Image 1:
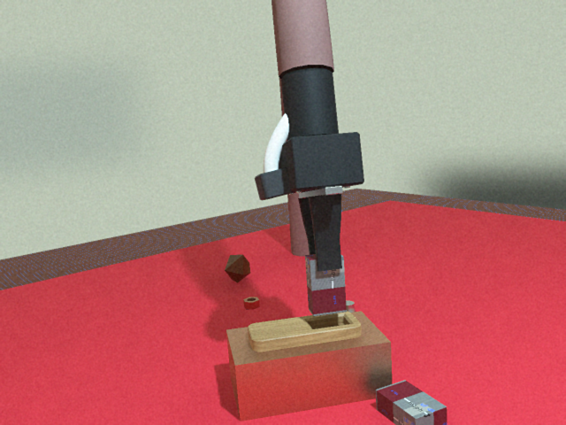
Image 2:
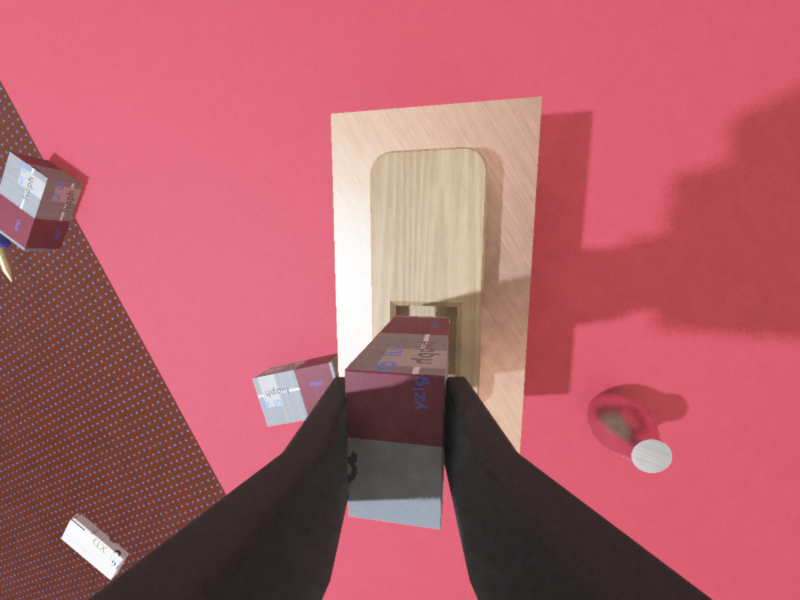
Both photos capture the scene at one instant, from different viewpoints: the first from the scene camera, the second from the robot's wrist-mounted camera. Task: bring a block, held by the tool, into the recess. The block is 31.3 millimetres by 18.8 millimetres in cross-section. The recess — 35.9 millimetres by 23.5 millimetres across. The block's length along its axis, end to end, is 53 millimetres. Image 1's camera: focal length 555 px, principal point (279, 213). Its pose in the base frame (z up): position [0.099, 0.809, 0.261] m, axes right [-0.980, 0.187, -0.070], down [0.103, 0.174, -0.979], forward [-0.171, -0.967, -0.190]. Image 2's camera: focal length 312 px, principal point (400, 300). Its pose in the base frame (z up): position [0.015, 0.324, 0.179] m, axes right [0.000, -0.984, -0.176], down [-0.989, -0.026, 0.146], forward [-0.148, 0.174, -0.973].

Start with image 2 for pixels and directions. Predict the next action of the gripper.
It's lined up and straight, so push it straight in.
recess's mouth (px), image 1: (328, 321)
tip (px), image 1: (327, 310)
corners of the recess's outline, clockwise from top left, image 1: (307, 319), (343, 314), (351, 323), (313, 328)
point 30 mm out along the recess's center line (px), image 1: (326, 290)
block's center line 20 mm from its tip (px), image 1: (326, 290)
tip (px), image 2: (421, 359)
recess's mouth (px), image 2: (425, 352)
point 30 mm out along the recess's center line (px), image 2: (414, 384)
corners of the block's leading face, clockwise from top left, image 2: (395, 315), (449, 317), (447, 402), (395, 398)
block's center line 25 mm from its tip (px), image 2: (412, 389)
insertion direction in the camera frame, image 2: [0.18, -0.15, 0.97]
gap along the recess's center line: 10 mm
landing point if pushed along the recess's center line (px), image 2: (424, 350)
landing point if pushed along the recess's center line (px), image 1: (327, 321)
